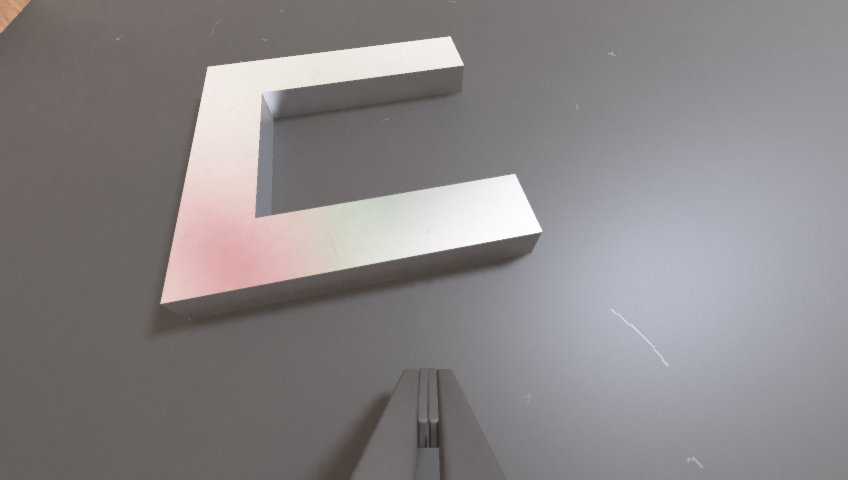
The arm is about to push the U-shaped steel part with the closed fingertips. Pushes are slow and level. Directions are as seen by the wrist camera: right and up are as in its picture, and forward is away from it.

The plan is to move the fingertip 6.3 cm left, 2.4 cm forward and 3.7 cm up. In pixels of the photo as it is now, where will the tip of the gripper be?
(247, 245)

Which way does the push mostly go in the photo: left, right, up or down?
left

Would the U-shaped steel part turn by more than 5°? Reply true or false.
true

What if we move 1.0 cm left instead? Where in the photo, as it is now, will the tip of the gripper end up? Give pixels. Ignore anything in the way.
(393, 378)
